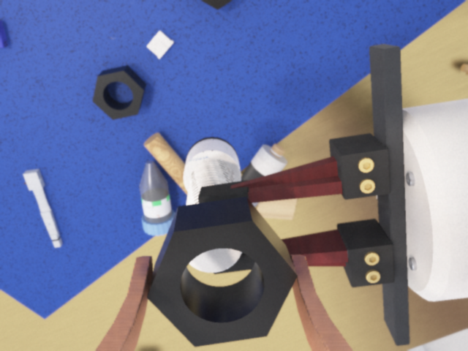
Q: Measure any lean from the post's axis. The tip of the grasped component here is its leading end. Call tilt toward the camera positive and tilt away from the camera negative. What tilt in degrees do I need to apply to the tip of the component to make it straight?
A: +2°
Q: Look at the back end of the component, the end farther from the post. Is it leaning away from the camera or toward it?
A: Toward it
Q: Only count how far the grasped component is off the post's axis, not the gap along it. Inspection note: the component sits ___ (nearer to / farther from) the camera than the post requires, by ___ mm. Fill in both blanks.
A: Nearer to, 5.7 mm
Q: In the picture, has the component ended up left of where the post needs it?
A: No
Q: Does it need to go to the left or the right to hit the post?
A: left
